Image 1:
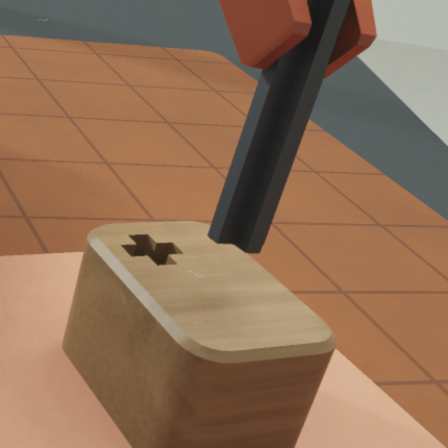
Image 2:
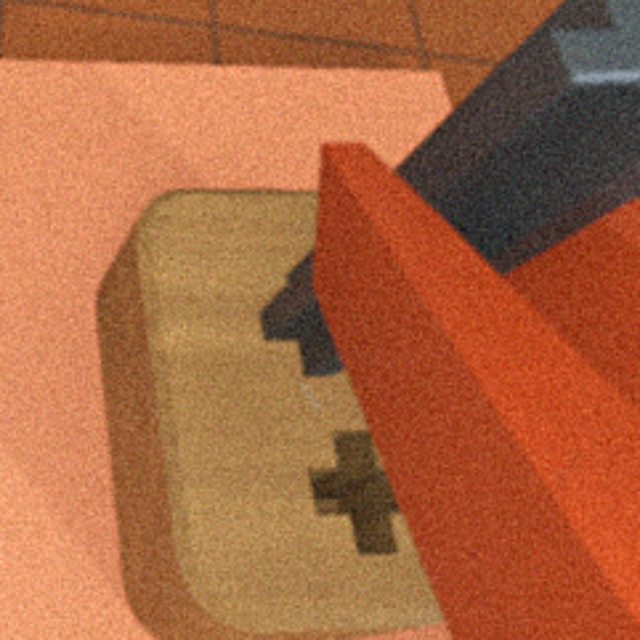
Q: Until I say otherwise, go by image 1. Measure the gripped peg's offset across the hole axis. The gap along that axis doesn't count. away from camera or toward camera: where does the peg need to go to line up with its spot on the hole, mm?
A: away from camera, 9.4 mm

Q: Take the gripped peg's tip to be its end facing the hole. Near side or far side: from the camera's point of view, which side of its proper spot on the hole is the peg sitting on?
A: Near side

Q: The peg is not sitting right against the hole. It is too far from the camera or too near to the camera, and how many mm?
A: Too near to the camera, by 9.4 mm.

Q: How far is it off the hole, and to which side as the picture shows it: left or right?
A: 18.3 mm to the right

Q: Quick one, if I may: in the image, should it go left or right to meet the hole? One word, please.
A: left

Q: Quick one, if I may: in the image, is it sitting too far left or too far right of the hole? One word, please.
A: right

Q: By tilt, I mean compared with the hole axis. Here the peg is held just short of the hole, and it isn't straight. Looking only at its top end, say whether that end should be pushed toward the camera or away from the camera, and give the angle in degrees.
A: Toward the camera, 8°

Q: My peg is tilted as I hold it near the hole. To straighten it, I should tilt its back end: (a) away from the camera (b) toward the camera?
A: b

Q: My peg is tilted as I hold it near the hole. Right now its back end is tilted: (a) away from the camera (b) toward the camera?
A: a
